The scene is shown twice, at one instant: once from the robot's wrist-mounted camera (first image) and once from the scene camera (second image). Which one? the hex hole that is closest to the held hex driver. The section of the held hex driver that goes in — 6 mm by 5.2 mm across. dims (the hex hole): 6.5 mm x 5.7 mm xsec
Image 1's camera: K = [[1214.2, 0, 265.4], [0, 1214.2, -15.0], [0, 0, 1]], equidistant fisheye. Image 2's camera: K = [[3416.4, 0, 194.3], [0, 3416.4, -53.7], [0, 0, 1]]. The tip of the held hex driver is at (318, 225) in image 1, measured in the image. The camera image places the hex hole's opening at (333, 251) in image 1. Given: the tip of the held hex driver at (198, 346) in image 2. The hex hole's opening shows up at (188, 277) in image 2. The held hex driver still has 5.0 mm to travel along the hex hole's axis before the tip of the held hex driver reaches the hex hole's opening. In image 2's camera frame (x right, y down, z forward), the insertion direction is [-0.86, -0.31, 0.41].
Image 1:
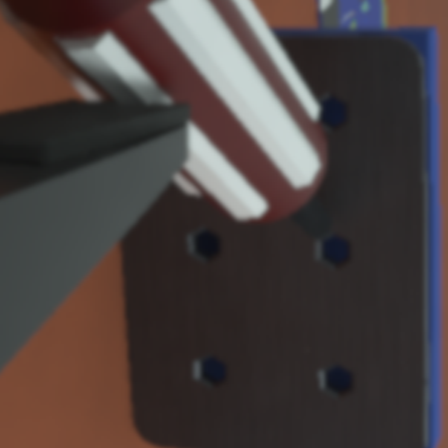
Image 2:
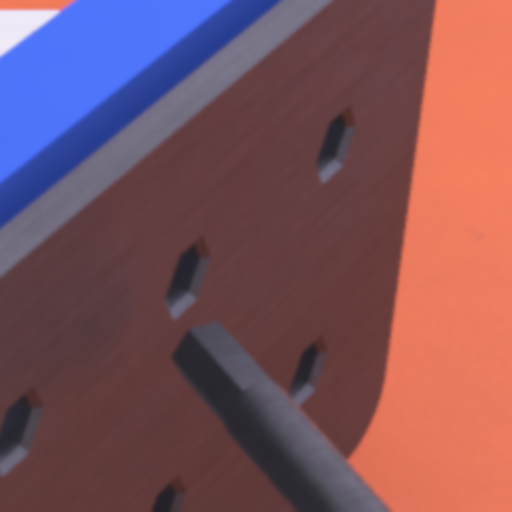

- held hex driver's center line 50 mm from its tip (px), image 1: (245, 139)
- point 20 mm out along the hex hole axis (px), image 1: (308, 280)
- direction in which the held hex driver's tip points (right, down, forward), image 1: [0.27, 0.45, 0.86]
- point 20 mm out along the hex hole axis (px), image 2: (384, 358)
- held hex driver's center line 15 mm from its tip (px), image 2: (284, 445)
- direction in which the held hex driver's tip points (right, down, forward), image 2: [-0.49, -0.46, 0.74]
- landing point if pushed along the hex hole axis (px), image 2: (149, 326)
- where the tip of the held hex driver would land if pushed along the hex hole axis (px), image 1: (325, 219)
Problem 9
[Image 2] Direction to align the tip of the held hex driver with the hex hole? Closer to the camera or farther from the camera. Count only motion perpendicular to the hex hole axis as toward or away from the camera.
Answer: farther
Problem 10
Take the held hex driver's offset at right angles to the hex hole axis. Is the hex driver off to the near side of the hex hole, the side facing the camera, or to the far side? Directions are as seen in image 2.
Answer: near
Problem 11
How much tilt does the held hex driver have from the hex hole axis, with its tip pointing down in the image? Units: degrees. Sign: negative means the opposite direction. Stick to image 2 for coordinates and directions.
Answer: -18
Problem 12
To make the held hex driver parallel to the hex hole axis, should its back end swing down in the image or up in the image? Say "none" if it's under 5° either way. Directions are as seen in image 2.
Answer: up
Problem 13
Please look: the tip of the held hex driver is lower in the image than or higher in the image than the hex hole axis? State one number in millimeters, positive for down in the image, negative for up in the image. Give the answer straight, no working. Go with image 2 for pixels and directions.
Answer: 5.3
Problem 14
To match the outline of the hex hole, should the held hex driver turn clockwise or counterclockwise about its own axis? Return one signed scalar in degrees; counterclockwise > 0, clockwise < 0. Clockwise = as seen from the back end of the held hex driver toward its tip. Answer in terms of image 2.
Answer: 1
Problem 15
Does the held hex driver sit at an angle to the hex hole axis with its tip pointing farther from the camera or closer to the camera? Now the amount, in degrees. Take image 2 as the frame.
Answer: farther, 24°
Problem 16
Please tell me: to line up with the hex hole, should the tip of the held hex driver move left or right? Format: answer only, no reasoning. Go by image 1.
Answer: right
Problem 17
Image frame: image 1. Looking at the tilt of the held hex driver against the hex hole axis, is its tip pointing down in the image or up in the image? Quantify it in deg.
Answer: down, 30°
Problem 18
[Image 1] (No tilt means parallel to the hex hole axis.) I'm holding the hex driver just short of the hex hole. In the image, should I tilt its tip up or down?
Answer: Up
